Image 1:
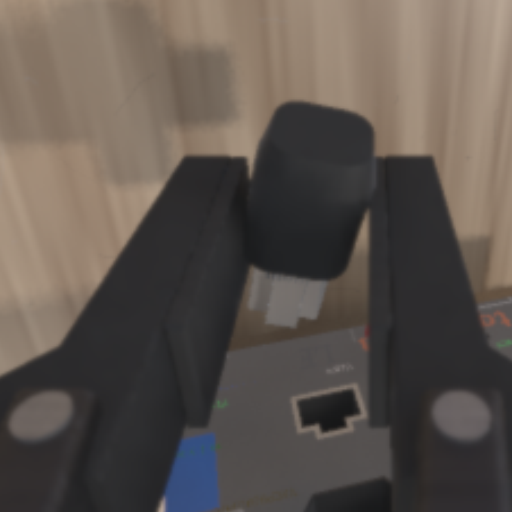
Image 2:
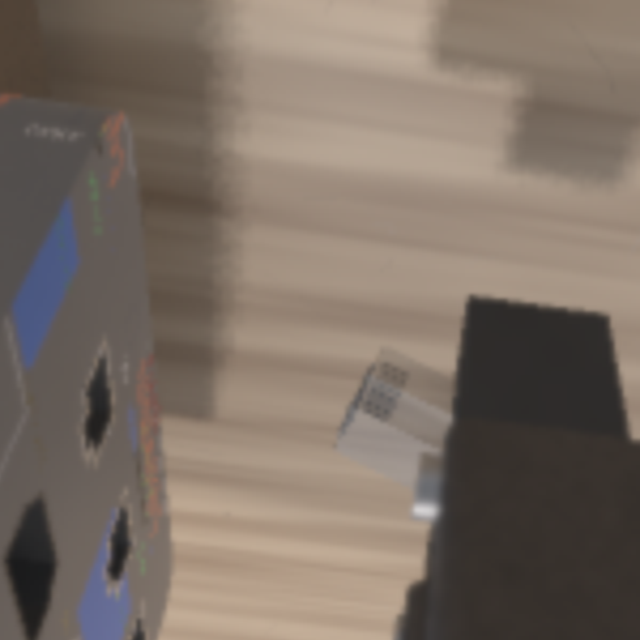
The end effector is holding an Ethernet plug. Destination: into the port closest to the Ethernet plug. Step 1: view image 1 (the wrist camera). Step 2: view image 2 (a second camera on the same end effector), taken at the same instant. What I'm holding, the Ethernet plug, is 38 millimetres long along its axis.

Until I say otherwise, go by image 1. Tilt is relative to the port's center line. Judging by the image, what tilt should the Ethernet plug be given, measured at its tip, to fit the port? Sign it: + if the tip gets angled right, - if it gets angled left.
11°
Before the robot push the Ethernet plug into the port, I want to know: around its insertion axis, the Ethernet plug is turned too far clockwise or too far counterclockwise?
Too far clockwise
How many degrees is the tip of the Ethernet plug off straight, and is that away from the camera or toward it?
15°, away from the camera
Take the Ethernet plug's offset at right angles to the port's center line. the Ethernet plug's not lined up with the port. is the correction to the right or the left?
to the right
